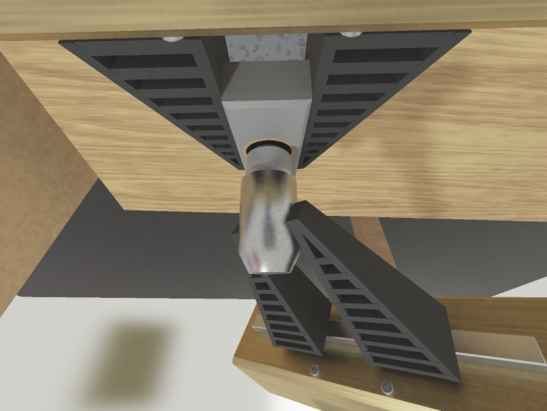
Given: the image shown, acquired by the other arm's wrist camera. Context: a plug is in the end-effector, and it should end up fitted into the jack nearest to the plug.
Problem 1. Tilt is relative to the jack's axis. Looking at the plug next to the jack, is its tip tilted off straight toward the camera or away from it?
Its tip is tilted off away from the camera.
